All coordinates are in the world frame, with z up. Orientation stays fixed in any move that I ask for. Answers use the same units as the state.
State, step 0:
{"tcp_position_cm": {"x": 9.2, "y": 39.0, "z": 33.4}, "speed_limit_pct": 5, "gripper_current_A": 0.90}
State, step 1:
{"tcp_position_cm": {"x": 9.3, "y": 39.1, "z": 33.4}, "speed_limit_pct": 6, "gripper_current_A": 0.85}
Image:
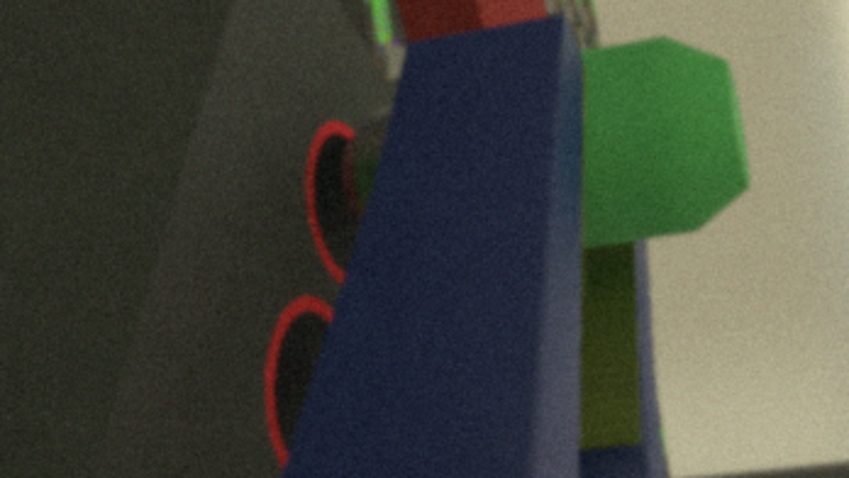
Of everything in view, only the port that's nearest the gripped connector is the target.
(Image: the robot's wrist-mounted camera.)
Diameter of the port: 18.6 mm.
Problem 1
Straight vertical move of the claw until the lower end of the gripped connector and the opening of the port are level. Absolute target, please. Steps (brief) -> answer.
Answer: Now at {"x": 9.3, "y": 39.1, "z": 33.4}
Move by {"x": 0.0, "y": 0.0, "z": -0.4}
x: 9.3 + 0.0 = 9.3
y: 39.1 + 0.0 = 39.1
z: 33.4 - 0.4 = 33.0
So: {"x": 9.3, "y": 39.1, "z": 33.0}

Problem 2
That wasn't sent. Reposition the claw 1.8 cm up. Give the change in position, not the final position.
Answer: {"x": 0.0, "y": 0.0, "z": 1.8}
